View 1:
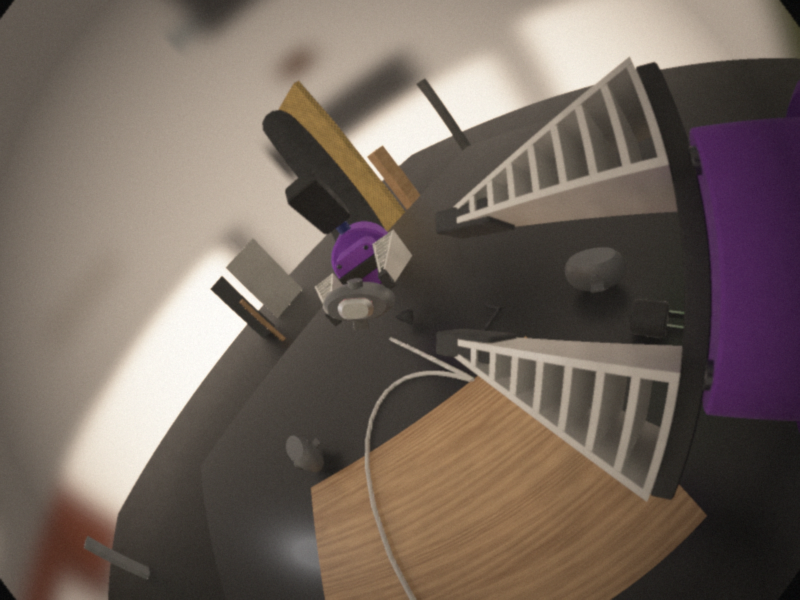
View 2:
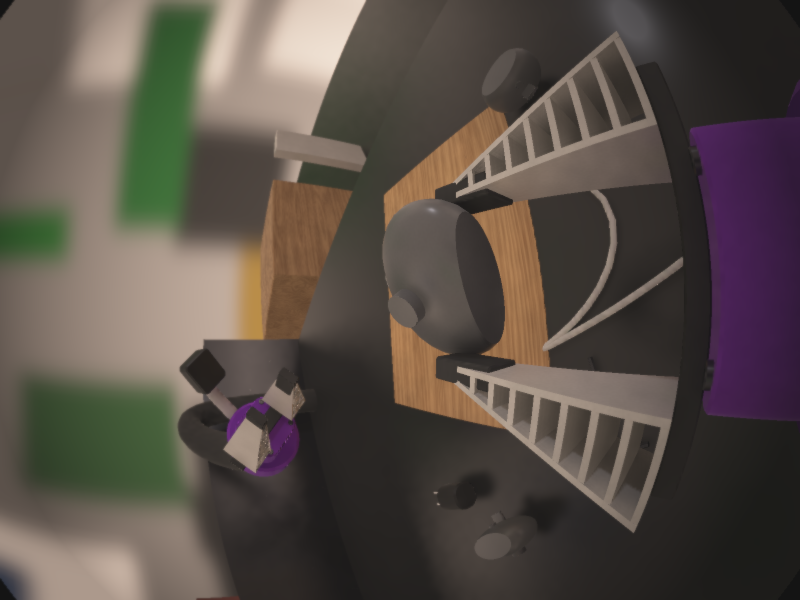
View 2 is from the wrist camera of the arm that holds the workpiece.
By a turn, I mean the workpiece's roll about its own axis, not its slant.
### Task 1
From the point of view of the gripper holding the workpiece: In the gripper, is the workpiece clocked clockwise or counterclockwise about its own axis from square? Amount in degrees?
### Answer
31° counterclockwise
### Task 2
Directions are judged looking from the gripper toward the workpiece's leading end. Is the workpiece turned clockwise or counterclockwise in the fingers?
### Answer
counterclockwise
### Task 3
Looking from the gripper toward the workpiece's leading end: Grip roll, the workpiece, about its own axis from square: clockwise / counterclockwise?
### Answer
counterclockwise
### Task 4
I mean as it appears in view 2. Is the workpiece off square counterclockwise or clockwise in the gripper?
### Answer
counterclockwise
